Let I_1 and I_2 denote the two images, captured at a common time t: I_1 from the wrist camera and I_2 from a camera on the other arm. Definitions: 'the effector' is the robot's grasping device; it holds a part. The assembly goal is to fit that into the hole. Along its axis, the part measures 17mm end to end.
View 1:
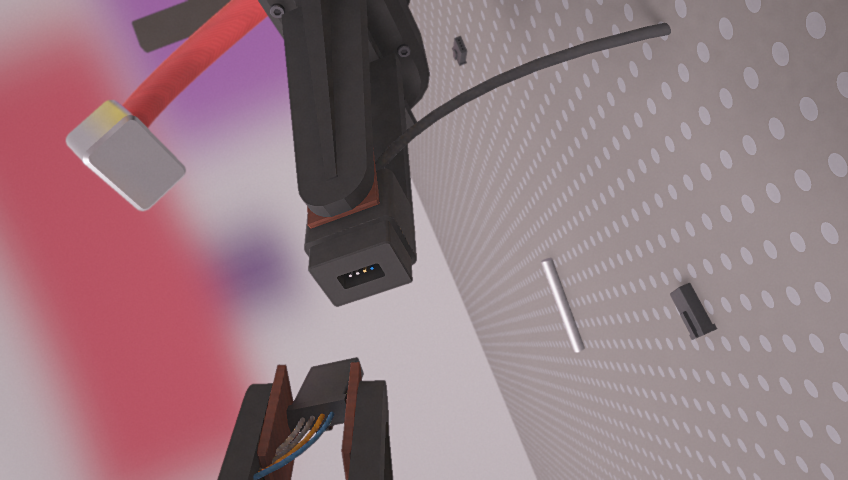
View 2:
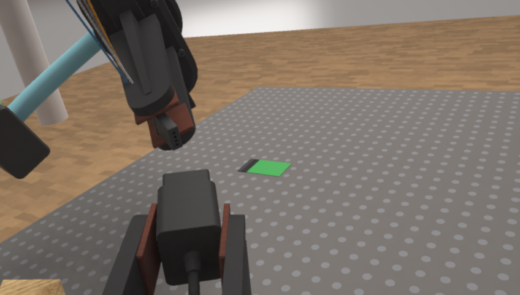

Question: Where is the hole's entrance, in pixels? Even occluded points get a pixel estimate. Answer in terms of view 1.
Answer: (361, 276)

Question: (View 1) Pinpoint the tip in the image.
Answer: (337, 370)

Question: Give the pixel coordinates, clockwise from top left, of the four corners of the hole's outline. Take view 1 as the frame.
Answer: (335, 277), (377, 262), (386, 275), (344, 289)

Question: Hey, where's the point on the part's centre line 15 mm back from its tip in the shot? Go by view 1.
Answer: (320, 409)

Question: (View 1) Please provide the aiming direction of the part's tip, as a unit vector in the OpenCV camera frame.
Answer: [0.10, -0.33, 0.94]

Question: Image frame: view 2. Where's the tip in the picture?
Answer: (175, 138)

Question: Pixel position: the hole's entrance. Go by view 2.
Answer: (188, 194)

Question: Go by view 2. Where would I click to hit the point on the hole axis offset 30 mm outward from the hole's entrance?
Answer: (185, 145)

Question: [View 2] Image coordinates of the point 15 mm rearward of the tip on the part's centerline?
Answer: (160, 122)

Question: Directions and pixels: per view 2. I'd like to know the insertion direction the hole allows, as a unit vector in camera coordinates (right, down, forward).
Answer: [0.18, 0.59, -0.79]

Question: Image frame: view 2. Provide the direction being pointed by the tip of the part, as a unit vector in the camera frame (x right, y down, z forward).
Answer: [0.57, 0.49, -0.66]

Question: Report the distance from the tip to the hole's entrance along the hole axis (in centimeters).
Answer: 3.0 cm

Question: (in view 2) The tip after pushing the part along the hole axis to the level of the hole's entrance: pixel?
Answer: (177, 188)

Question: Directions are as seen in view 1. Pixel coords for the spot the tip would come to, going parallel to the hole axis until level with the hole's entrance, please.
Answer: (341, 271)

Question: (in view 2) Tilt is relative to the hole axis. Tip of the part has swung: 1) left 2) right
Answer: 2

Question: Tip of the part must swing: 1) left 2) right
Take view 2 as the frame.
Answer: 1

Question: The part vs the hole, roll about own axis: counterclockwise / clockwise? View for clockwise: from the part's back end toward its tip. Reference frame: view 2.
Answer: Clockwise

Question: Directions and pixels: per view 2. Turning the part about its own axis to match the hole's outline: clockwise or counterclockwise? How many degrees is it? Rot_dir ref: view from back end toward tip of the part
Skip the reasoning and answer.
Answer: Counterclockwise, 5°

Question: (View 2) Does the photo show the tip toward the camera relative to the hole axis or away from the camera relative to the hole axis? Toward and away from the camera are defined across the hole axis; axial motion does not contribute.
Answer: Toward

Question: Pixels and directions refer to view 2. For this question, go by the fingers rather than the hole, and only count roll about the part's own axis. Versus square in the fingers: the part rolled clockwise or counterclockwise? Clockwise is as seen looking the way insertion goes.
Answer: Counterclockwise

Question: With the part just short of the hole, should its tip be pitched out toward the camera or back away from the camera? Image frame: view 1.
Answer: Out toward the camera

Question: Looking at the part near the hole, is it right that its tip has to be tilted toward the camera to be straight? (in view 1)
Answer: Yes

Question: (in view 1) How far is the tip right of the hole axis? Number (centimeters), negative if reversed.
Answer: -0.5

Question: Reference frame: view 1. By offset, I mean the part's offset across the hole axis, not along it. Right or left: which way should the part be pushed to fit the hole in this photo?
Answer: It should be pushed to the right.
